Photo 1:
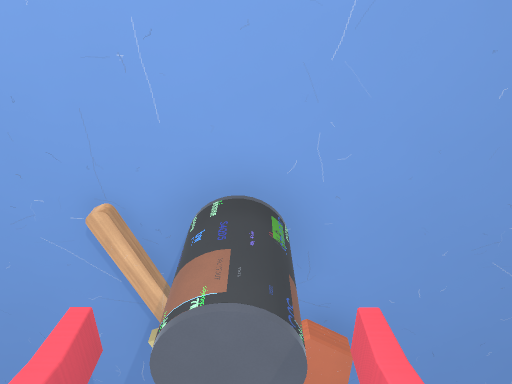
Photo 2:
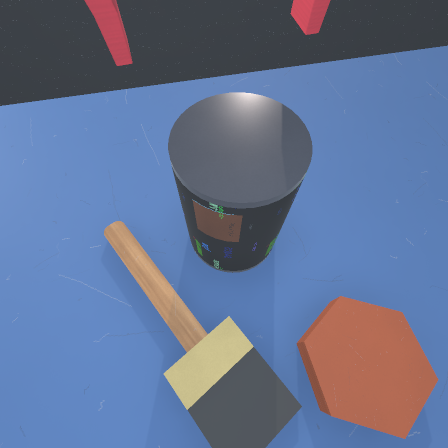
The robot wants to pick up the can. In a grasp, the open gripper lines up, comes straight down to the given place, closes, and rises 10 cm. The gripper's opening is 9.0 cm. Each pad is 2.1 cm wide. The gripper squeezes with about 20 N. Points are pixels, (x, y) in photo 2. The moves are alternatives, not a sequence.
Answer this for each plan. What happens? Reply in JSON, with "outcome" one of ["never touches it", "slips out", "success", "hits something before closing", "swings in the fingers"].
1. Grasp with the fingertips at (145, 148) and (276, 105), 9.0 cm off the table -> {"outcome": "slips out"}
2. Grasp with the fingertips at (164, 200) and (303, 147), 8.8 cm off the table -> {"outcome": "success"}
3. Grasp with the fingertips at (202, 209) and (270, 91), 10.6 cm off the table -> {"outcome": "success"}
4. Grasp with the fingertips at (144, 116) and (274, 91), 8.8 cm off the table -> {"outcome": "never touches it"}
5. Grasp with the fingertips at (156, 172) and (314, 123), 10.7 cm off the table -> {"outcome": "success"}
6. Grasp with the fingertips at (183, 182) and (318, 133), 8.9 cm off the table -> {"outcome": "hits something before closing"}
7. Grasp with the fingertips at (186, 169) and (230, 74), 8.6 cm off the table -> {"outcome": "hits something before closing"}
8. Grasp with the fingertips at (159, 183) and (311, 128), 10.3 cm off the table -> {"outcome": "success"}
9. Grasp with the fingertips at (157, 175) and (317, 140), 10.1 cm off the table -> {"outcome": "success"}
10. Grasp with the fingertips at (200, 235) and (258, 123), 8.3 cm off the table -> {"outcome": "success"}
